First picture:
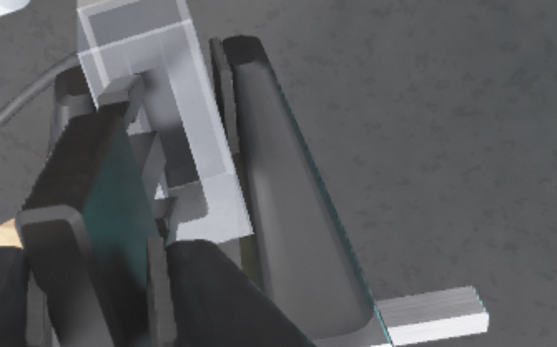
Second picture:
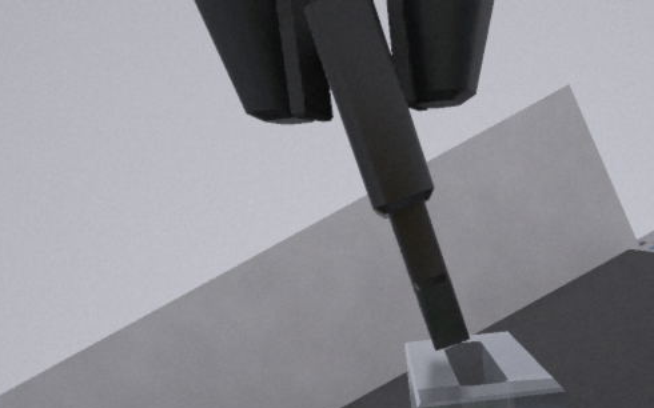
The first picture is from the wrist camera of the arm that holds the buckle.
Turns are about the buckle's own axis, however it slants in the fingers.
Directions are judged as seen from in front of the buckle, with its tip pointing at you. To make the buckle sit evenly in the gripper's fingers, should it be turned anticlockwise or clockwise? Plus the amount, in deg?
15.1° anticlockwise
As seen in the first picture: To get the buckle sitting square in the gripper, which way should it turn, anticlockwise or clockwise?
Clockwise
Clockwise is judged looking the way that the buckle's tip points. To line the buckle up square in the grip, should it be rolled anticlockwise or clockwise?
Clockwise
